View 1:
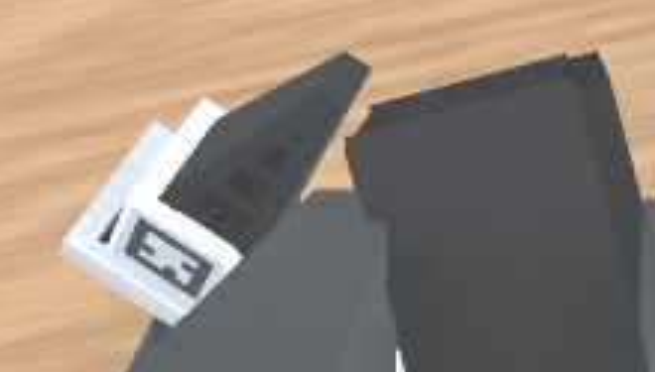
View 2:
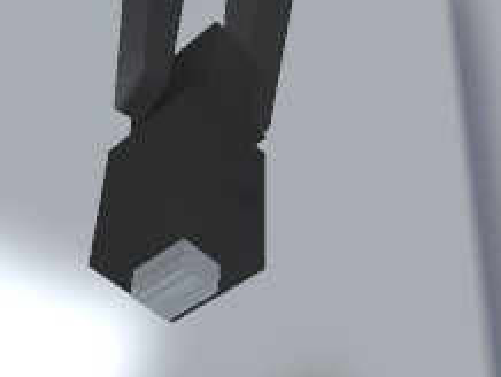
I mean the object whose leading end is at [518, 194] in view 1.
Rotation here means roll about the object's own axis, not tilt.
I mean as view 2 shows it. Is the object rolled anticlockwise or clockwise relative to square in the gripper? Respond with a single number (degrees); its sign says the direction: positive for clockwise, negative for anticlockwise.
+16

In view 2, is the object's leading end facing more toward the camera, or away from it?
Toward

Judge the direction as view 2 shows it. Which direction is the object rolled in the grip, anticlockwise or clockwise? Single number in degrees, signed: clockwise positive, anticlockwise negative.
+16

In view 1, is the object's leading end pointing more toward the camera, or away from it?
Away

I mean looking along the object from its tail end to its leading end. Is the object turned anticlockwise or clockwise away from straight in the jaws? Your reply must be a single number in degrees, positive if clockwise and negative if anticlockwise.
-16
